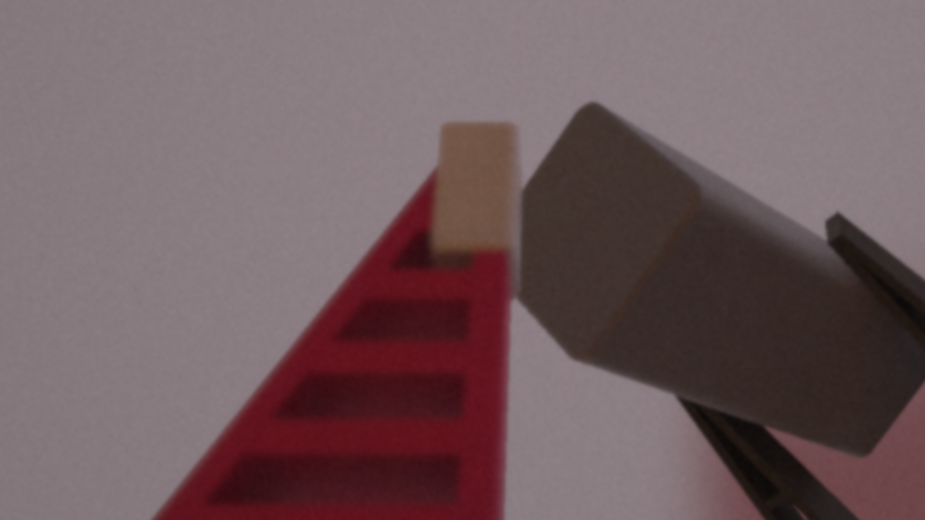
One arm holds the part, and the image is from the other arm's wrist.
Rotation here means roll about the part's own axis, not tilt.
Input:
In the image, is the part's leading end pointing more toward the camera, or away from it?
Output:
Toward

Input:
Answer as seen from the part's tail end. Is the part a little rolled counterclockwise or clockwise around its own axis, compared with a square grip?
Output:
Clockwise
